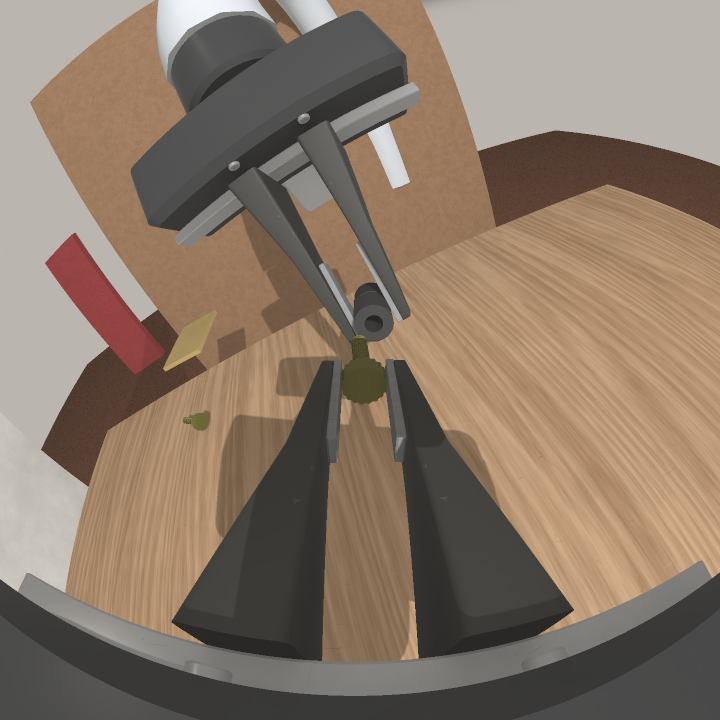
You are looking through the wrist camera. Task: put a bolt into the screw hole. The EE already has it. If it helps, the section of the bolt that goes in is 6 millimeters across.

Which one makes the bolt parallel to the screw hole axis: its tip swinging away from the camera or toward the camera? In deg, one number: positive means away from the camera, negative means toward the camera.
4

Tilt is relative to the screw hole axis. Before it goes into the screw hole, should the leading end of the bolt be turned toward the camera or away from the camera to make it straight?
away

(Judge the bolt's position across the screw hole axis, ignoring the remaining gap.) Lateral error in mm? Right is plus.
-5.9 mm

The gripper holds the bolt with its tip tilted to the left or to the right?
The tip is tilted to the left.

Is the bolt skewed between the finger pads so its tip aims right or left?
Left

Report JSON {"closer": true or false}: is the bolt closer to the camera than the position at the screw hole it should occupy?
{"closer": false}

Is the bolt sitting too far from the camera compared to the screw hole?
Yes
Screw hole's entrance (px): [373, 323]
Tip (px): [359, 341]
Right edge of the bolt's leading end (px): [366, 340]
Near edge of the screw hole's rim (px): [373, 315]
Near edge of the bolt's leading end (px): [358, 334]
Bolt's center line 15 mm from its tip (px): [361, 364]
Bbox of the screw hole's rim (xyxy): [364, 315, 383, 332]
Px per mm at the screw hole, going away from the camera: 2.4
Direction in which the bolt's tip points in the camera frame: [-0.06, -0.56, 0.83]
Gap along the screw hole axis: 6.5 mm
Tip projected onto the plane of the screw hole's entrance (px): [359, 334]
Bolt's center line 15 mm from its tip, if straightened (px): [359, 362]
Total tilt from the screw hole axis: 5°
